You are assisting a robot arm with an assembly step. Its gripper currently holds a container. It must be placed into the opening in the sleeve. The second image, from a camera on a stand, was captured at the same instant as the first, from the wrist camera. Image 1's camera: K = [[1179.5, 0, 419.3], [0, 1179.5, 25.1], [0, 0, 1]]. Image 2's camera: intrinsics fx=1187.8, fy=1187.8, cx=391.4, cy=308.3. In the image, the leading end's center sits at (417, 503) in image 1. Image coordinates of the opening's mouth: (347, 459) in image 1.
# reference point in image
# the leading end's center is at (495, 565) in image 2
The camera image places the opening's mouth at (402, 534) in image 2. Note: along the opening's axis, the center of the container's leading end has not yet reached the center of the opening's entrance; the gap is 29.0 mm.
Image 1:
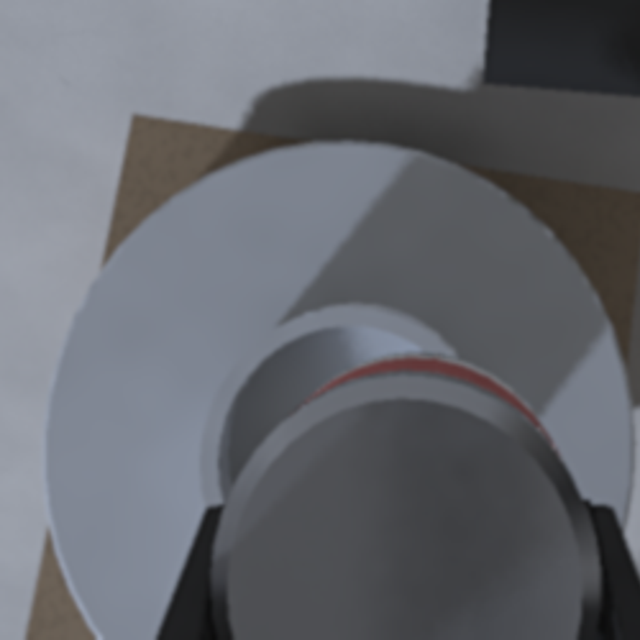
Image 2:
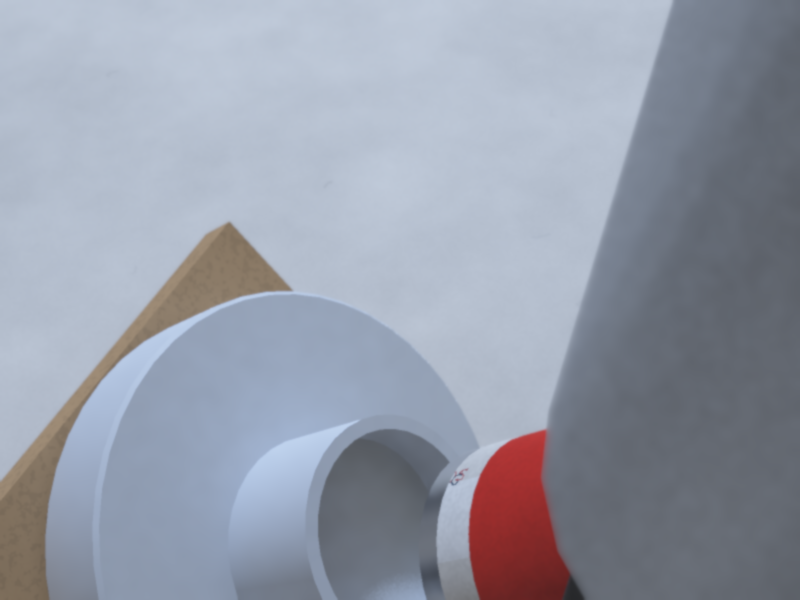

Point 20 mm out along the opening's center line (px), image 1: (340, 482)
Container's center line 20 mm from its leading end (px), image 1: (411, 538)
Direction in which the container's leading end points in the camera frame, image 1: [0.03, 0.20, 0.98]
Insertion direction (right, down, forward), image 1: [-0.01, 0.20, 0.98]
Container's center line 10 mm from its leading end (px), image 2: (542, 557)
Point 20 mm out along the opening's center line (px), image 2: (478, 520)
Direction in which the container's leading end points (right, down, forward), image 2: [-0.67, 0.28, 0.69]
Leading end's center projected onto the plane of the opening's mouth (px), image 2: (379, 581)
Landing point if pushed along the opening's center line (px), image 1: (416, 467)
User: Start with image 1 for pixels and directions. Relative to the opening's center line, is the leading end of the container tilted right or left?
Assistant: Right
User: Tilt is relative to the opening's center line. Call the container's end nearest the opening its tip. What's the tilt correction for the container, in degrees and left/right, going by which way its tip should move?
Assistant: 2° left
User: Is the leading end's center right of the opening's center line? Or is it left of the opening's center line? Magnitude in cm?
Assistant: 1.0 cm right
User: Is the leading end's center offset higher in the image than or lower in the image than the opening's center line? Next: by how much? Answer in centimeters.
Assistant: 0.1 cm lower
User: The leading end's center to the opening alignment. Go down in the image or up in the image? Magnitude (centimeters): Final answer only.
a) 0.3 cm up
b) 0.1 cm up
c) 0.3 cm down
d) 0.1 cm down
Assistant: b
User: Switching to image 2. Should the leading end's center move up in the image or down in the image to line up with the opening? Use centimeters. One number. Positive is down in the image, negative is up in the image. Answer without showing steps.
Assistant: -0.8
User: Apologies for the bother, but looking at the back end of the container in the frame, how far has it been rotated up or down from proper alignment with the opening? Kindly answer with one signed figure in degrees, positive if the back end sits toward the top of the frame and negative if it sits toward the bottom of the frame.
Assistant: +2°
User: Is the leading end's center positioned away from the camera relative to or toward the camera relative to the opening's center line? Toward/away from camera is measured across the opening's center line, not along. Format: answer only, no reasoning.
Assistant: Toward
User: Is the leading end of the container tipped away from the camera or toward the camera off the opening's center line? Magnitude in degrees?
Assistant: 1° toward
